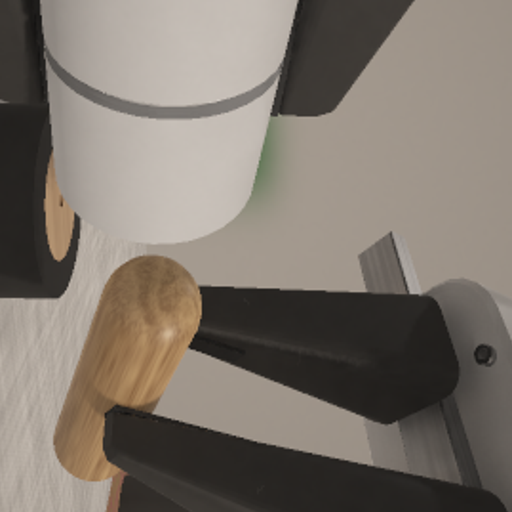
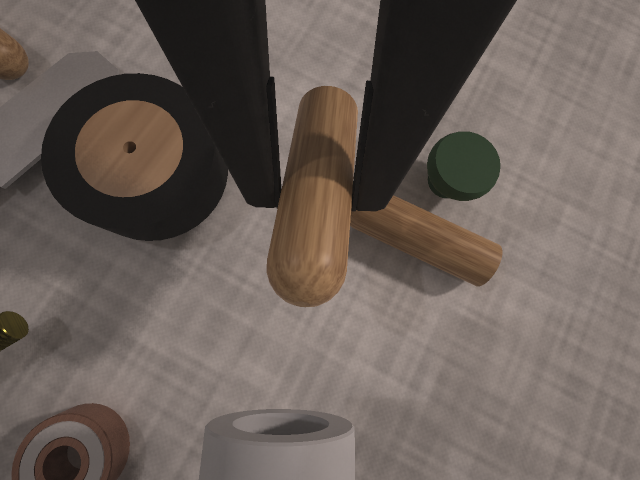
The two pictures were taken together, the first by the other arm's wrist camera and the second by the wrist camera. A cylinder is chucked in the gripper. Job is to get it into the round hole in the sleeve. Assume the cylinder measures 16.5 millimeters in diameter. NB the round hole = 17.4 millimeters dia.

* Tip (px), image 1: (164, 275)
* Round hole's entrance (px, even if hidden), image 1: (155, 166)
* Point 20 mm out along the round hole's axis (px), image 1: (148, 255)
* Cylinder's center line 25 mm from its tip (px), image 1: (126, 361)
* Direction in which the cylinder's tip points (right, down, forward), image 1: [0.27, -0.74, -0.62]
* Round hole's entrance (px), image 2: (281, 422)
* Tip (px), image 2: (301, 304)
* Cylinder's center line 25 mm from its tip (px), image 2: (315, 200)
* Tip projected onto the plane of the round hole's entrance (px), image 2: (296, 426)
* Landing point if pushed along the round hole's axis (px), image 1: (174, 183)
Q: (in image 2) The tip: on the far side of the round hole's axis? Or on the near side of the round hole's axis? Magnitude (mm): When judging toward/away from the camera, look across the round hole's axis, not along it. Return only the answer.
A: 3 mm to the near side
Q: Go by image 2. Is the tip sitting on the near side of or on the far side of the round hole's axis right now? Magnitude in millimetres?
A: 3 mm to the near side
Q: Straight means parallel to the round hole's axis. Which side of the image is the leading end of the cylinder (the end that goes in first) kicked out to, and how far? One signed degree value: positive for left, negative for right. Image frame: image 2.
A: 5.5°
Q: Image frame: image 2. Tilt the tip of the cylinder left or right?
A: Right
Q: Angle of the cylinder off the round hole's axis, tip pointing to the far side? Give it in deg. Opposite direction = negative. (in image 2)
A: -11.7
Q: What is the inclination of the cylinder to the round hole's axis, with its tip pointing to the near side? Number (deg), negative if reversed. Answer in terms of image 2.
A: 11.7
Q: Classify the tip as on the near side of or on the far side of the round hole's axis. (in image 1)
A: Near side
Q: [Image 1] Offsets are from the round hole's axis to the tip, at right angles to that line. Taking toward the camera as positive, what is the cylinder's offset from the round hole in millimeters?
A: 3 mm
